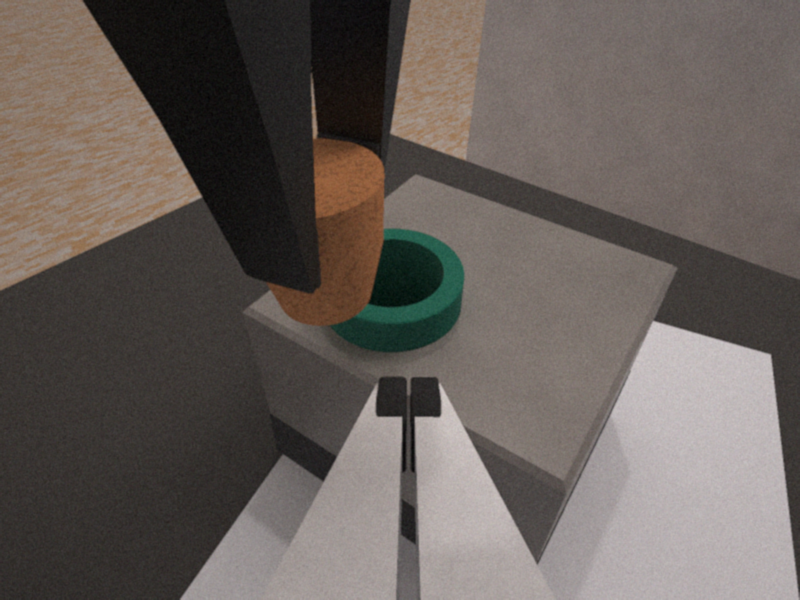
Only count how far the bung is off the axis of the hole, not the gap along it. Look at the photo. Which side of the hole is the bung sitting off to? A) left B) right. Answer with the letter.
A
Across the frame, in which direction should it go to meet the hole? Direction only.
right
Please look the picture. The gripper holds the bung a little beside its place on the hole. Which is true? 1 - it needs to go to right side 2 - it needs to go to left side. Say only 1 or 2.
1
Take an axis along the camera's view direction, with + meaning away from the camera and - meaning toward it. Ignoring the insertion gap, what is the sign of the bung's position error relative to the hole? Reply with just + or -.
-
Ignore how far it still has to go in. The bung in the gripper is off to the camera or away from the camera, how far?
To the camera, 25.0 mm.
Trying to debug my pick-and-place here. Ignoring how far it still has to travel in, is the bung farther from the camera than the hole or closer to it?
Closer
